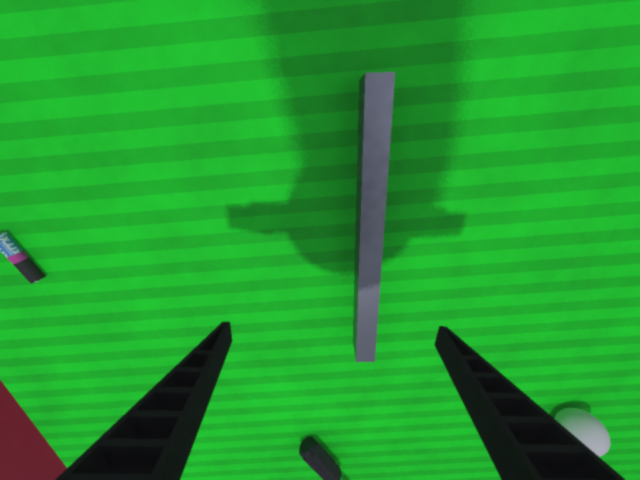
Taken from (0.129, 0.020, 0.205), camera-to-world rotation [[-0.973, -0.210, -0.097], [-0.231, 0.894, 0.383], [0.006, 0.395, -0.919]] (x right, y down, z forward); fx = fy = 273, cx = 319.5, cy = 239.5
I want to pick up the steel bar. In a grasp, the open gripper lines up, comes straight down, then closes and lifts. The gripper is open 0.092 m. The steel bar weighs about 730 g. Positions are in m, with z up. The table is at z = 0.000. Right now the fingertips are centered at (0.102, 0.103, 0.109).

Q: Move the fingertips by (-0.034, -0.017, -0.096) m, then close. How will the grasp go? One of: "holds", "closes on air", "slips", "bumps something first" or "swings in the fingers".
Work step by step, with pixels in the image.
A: Open fingertips: (315, 232) and (436, 235)
Their height above the table: 0.012 m
Way in: clear.
The fingers overlap it by 0.013 m from their tips.
Width at the pads: 0.016 m
Once gripped, the pads press on it head-on.
Weight: about 730 g
Center of mass: (368, 242), 0.007 m horizontally from the middle of where it's gripped
The pads can hold that.
Answer: holds

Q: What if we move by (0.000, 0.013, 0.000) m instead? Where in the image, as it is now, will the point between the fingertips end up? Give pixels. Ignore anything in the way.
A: (327, 354)

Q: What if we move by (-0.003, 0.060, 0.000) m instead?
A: (311, 420)

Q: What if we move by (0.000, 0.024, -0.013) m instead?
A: (321, 351)

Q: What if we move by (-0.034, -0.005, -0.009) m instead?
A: (404, 323)

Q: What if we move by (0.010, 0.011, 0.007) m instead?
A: (307, 359)

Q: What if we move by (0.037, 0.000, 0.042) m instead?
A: (220, 414)

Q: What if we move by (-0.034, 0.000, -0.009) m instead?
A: (400, 332)

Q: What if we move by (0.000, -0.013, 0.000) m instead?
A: (342, 311)
